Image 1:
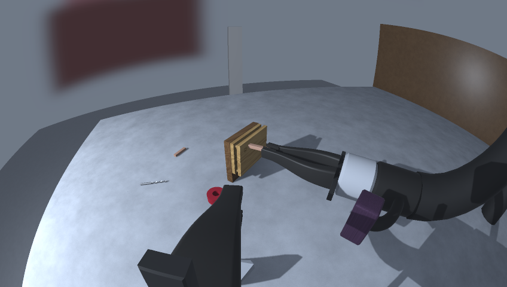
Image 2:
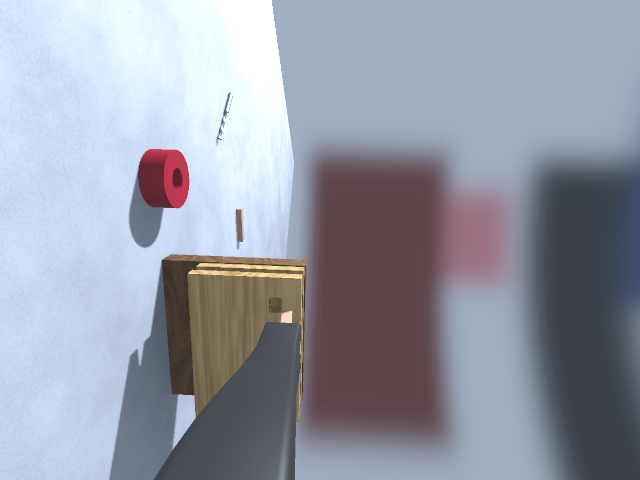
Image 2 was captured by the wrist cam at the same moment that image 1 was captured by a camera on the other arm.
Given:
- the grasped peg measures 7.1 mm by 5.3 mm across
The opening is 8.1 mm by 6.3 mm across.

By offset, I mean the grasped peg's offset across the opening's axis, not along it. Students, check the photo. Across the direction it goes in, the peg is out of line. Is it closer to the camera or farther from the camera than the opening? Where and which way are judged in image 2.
Farther
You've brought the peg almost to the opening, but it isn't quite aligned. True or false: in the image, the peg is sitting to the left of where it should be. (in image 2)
False
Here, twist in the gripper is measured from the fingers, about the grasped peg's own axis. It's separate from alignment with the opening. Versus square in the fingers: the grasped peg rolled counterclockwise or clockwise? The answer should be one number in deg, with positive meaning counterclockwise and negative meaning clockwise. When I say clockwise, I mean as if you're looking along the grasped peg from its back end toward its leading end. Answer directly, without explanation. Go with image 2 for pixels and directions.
-3
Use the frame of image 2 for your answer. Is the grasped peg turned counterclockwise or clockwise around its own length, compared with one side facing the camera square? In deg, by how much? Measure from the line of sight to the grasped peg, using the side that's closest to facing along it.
counterclockwise, 1°
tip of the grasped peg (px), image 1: [249, 145]
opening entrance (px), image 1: [245, 149]
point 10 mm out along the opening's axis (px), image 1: [251, 151]
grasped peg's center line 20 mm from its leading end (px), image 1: [260, 148]
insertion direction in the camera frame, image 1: [-0.85, -0.27, 0.45]
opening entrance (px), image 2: [275, 305]
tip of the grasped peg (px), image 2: [286, 317]
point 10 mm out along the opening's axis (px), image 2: [271, 314]
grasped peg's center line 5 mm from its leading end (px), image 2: [286, 321]
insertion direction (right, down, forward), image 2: [0.03, -0.23, 0.97]
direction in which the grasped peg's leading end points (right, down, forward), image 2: [-0.06, -0.22, 0.97]
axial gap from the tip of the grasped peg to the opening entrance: 5 mm
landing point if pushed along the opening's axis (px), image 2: [287, 313]
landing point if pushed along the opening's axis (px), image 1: [247, 144]
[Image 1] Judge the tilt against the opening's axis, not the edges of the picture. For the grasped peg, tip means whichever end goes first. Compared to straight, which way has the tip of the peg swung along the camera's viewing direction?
Away from the camera
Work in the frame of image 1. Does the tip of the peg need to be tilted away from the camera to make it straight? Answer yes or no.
no
